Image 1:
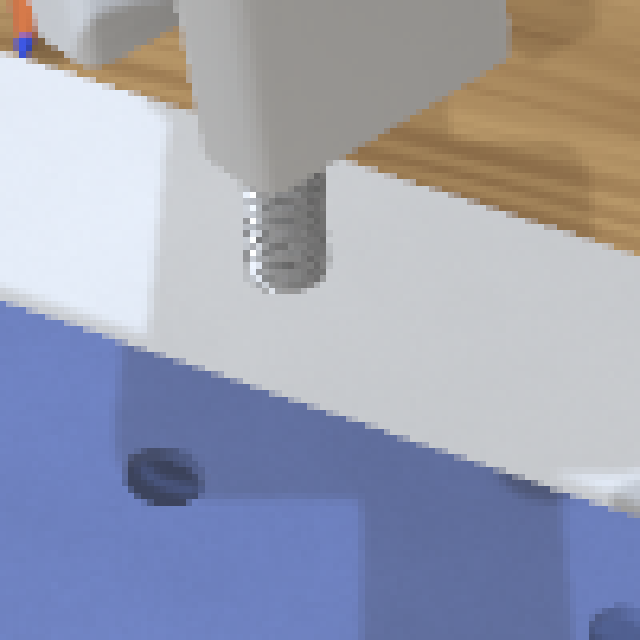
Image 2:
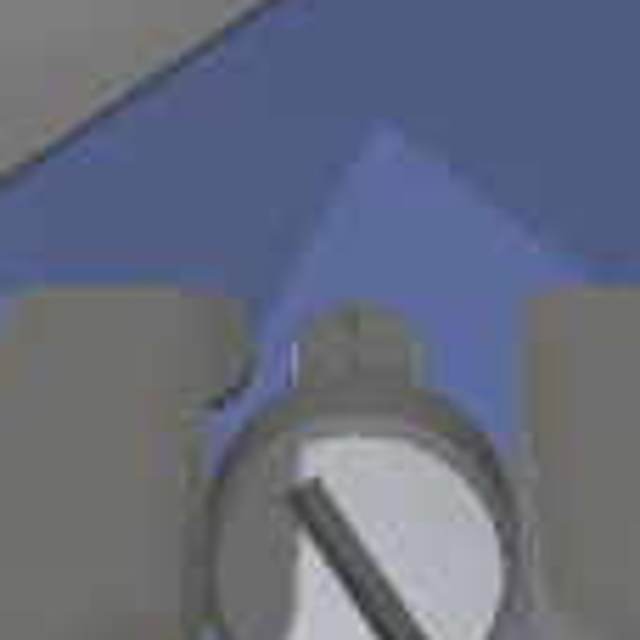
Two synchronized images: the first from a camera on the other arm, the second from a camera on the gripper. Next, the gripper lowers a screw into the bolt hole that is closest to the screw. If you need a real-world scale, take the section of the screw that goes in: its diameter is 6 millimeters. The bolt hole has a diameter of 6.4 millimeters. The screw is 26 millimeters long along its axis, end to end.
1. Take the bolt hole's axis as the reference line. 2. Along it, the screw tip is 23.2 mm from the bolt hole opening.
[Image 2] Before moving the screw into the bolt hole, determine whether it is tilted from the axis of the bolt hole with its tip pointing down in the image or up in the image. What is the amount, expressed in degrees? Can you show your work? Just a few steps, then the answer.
Tip at [359, 362]
20 mm back along its center line: [359, 515]
If it were straight, that would be at [439, 479]
The difference has a component of 34.8 px down in the image
At about 26.16 px/mm, that's 34.8 / 26.16 = 1.3 mm
Its rear end leans asin(1.3 / 20) = 4° that way, so its tip points up in the image
Answer: up, 4 deg
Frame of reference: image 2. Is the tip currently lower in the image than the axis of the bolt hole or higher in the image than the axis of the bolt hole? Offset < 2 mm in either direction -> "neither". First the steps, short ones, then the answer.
Tip at [359, 362], bolt hole at [194, 352]
Gap along the axis ≈ 23.2 mm
Pushed straight in, it lands at [291, 263]
Its miss has a component of 85.4 px up in the image
Scale that way ≈ 19.18 px/mm
Offset = 85.4 / 19.18 = 4.5 mm
Answer: higher
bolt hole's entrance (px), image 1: [165, 476]
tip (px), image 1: [286, 270]
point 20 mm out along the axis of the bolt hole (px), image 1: [190, 282]
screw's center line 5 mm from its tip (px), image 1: [285, 212]
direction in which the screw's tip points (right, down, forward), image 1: [0.05, 0.79, 0.61]
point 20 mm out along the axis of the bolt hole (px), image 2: [238, 448]
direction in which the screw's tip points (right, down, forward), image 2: [0.00, -0.14, 0.99]
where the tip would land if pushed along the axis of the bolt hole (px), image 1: [249, 496]
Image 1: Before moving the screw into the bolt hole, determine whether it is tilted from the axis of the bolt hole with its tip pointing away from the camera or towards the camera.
towards
